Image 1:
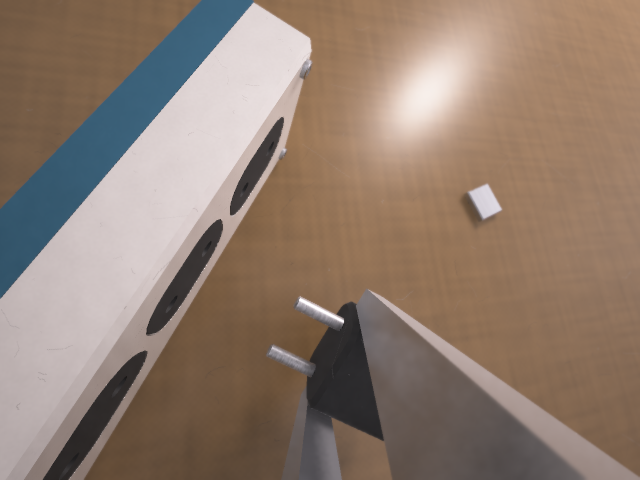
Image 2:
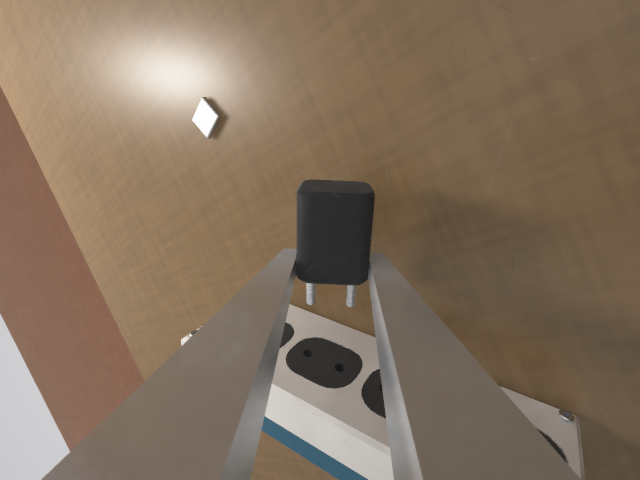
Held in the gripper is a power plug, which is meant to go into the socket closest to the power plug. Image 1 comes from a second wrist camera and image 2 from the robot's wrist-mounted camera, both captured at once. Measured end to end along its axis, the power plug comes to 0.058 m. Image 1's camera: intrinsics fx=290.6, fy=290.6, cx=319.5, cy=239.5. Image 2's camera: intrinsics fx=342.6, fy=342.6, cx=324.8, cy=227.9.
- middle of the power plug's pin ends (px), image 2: (330, 304)
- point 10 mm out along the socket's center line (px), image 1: (219, 290)
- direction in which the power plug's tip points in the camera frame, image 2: [-0.03, 0.94, 0.34]
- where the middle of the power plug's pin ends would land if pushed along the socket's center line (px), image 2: (328, 359)
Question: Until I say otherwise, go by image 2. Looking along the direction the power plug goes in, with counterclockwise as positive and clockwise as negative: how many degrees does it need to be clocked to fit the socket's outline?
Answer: -29°
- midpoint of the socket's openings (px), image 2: (324, 360)
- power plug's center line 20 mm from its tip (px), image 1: (335, 352)
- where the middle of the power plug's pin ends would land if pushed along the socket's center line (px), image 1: (188, 280)
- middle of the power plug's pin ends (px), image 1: (281, 326)
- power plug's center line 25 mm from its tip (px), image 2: (332, 256)
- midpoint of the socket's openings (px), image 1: (189, 275)
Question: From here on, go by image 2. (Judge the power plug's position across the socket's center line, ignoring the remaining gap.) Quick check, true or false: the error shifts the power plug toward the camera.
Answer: False
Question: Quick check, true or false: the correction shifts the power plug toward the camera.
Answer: True
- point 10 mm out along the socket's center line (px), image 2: (324, 344)
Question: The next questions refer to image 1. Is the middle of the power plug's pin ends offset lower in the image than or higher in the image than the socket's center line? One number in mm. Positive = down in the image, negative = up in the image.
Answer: 1.4
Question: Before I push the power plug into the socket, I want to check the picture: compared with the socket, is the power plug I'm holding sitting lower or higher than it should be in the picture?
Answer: lower
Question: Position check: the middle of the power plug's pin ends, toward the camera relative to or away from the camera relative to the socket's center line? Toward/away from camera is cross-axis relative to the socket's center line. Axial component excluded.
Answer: away
